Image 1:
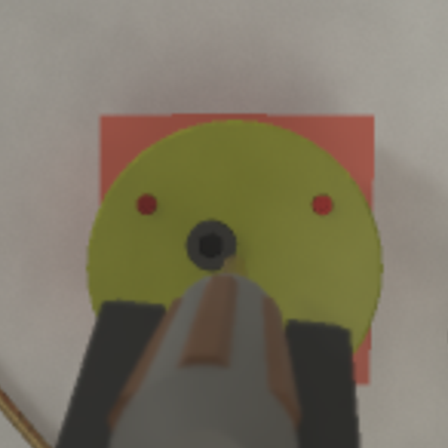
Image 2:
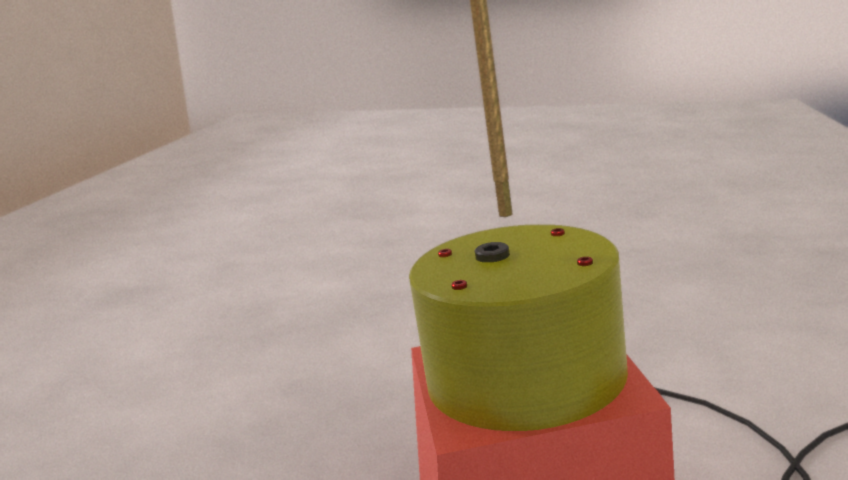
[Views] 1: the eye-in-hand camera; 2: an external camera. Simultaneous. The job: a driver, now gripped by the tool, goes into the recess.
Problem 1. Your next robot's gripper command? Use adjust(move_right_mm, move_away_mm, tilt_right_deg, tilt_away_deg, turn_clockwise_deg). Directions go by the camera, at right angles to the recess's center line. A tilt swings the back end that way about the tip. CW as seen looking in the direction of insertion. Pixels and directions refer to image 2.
adjust(-5.0, 1.7, 0, -1, -6)
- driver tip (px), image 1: (235,265)
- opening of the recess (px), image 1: (211,246)
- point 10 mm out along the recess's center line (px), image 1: (209,251)
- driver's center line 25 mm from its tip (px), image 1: (232,280)
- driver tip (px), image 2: (505,215)
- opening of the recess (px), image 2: (491,247)
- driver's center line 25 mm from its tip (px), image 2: (494,124)
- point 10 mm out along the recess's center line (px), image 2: (487,213)
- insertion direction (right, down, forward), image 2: [0.15, 0.94, 0.32]
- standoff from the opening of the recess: 9.4 mm
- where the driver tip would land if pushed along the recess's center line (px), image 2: (509,247)
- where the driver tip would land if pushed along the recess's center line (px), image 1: (235,259)
